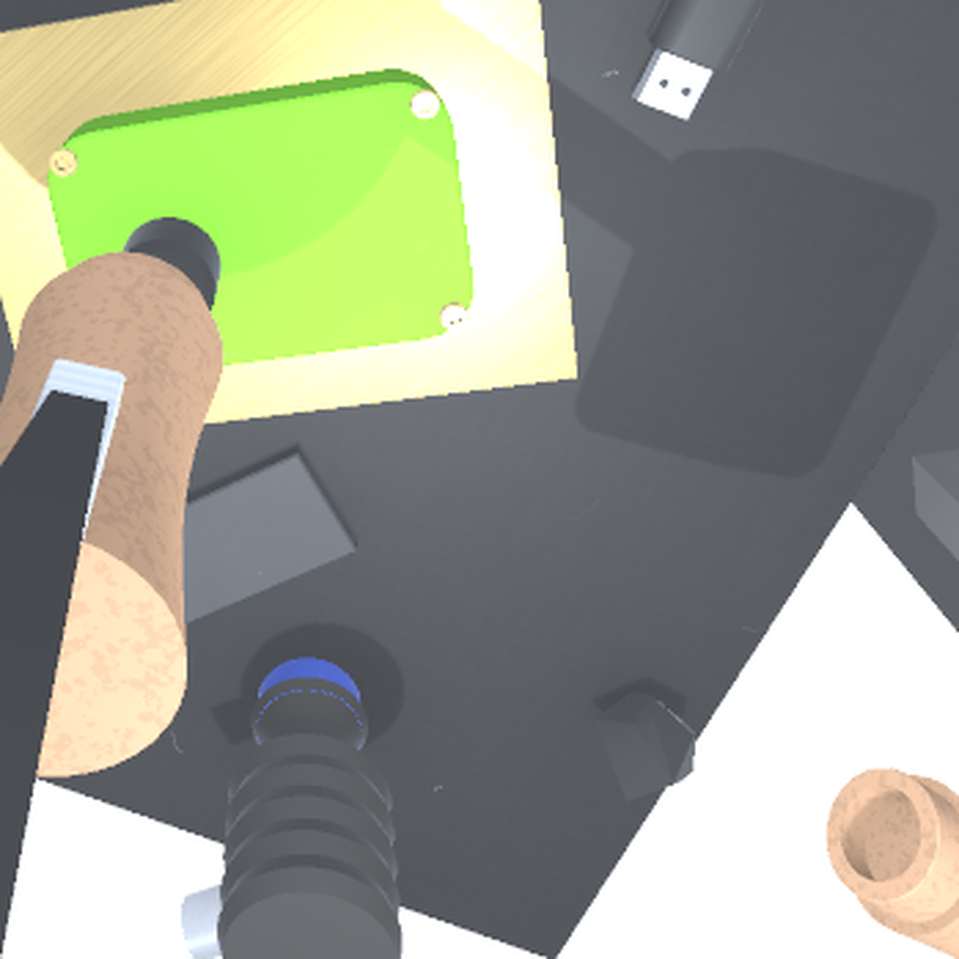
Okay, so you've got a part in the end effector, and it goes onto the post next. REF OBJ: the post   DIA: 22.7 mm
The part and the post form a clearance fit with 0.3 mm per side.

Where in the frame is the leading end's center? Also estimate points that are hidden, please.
(128, 327)

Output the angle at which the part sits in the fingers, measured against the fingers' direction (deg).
0

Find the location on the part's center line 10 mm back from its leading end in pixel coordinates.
(120, 353)

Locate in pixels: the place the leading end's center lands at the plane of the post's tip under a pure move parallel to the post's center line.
(142, 288)

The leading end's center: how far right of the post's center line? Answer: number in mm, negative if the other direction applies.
-4

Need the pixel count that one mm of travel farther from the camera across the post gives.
4.3

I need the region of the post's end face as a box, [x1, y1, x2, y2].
[118, 251, 205, 333]

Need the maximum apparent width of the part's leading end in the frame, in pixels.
168

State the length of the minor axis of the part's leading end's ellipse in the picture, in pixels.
147

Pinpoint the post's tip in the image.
(161, 292)
